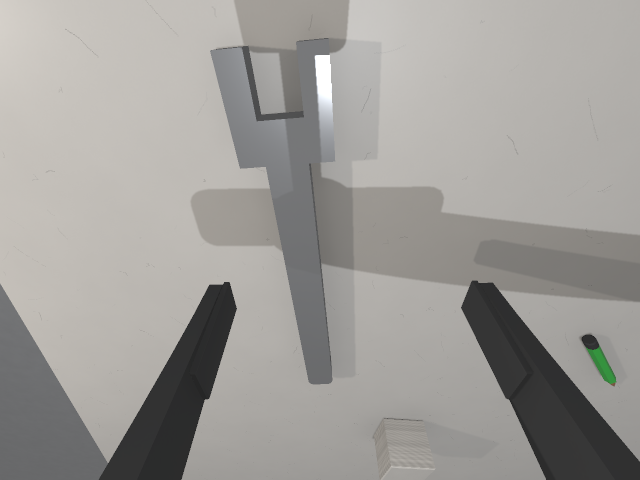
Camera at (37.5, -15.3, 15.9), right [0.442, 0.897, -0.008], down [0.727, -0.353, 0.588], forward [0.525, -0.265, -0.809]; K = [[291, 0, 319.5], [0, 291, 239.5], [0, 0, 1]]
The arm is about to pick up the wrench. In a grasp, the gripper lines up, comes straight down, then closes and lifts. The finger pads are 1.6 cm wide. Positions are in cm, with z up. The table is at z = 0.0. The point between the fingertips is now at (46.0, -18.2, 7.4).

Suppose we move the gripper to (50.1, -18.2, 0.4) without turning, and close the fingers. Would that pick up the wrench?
No
